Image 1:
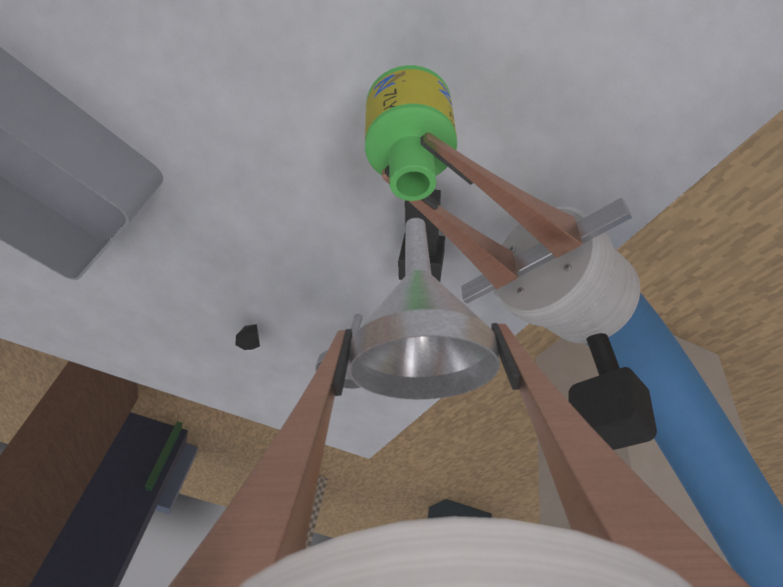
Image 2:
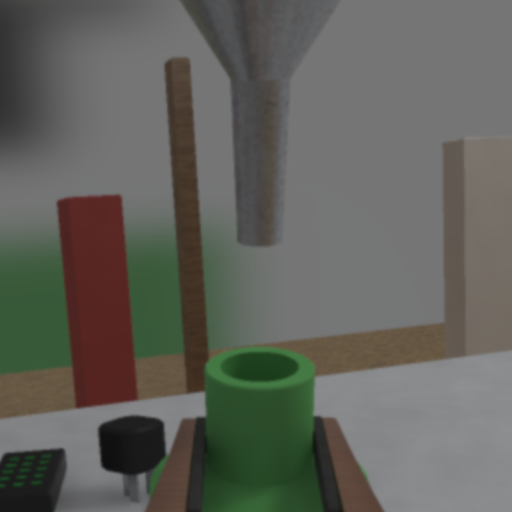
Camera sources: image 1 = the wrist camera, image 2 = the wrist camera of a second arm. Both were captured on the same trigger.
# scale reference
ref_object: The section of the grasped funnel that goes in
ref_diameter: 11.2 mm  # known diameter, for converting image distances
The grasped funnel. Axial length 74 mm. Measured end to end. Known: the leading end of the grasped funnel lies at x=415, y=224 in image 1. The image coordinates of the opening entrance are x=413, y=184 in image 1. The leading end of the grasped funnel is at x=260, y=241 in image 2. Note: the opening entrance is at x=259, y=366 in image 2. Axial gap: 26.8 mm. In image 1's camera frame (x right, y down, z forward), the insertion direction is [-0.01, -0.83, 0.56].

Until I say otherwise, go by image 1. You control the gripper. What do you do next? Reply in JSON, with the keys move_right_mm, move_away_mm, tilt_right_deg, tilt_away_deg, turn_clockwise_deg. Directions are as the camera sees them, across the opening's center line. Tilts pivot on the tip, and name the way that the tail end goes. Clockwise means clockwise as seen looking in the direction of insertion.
{"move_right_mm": 0.0, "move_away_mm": 0.0, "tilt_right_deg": 0, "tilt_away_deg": 0, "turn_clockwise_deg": 0}
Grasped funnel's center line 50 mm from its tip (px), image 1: x=420, y=316
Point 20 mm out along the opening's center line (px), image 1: x=414, y=213
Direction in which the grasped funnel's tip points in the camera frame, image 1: [-0.01, -0.83, 0.56]
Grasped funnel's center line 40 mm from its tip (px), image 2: x=260, y=22
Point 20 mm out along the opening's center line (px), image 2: x=259, y=274
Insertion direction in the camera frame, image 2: [0.01, 0.92, 0.38]
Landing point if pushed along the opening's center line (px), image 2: x=259, y=366
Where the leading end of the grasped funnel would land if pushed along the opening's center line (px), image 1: x=413, y=184
